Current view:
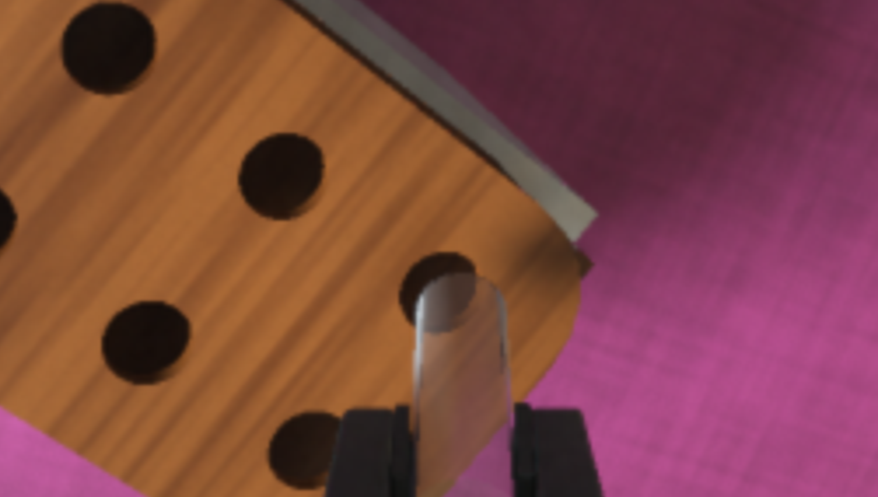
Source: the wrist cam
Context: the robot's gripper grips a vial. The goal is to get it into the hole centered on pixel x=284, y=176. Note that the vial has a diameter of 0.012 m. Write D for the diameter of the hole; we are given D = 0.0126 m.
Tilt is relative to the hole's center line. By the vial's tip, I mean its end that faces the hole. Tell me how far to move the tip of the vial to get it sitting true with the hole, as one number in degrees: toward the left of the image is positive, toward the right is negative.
16°

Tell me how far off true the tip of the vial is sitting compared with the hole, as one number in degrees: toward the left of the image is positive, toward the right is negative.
-16°

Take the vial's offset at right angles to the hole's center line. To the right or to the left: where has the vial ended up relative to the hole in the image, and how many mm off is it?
To the right, 21 mm

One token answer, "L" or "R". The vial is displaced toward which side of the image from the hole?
R

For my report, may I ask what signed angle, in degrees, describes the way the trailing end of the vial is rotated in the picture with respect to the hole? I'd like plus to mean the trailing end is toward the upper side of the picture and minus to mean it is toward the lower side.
-5°

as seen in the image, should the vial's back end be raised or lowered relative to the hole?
it should be raised.

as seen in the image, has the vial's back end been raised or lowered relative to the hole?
it's been lowered.

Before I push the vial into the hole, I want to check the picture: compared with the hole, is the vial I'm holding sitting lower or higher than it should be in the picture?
lower

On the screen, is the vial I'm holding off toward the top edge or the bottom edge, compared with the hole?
bottom

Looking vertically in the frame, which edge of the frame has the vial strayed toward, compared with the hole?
The bottom edge
